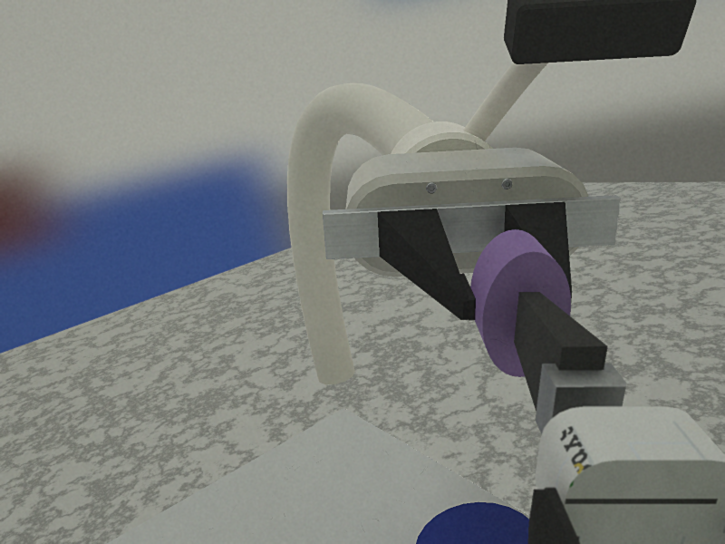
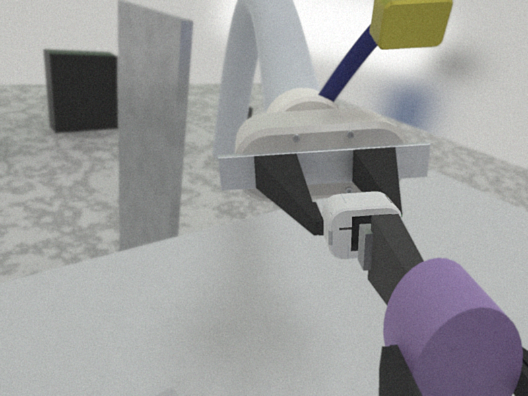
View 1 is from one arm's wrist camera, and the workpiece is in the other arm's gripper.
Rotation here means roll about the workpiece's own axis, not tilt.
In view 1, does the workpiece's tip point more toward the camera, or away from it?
Toward
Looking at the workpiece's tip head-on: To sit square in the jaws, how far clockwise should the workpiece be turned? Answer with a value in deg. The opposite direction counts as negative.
-2
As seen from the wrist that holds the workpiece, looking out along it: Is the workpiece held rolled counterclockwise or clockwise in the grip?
Counterclockwise
